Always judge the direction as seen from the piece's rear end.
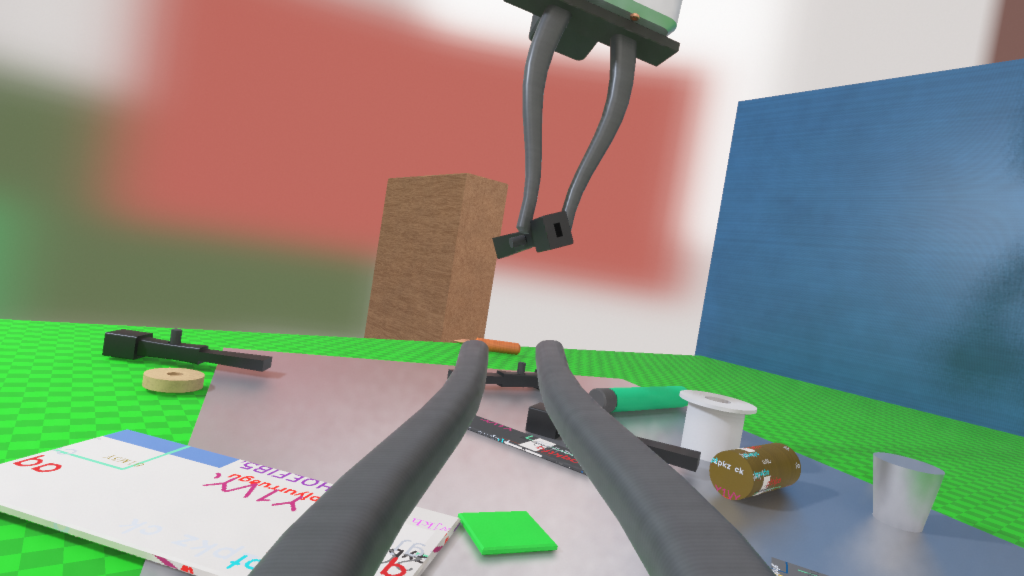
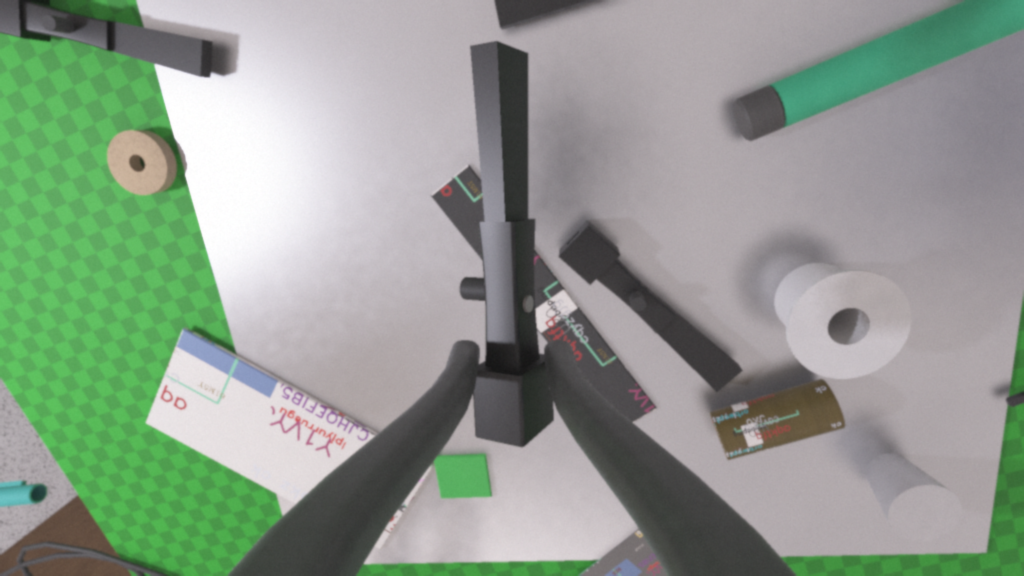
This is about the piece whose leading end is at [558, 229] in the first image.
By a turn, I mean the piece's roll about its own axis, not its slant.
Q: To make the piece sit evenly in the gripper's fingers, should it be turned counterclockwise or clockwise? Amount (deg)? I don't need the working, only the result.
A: Counterclockwise, 29 degrees
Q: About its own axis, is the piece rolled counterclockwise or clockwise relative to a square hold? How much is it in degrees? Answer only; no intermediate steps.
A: Clockwise, 29 degrees
